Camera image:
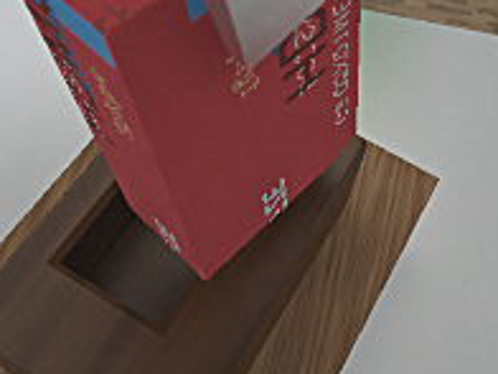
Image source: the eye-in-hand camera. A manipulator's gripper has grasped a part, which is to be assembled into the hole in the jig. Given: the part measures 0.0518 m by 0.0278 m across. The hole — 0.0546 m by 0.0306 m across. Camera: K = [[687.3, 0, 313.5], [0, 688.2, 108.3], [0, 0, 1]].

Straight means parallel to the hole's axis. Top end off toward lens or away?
away
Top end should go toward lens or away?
toward
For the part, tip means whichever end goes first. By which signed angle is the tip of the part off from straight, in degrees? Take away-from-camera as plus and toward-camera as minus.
-6°
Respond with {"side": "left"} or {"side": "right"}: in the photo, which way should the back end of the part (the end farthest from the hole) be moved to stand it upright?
{"side": "right"}
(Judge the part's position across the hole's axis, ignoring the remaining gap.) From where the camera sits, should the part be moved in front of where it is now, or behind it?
in front
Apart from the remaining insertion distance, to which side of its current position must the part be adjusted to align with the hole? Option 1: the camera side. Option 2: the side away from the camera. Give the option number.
1
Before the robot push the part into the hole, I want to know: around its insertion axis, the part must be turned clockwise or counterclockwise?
Counterclockwise
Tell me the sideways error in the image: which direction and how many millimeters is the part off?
Right, 18.5 mm
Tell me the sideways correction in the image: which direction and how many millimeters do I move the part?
Left, 18.5 mm
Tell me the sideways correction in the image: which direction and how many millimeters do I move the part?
Left, 18.5 mm
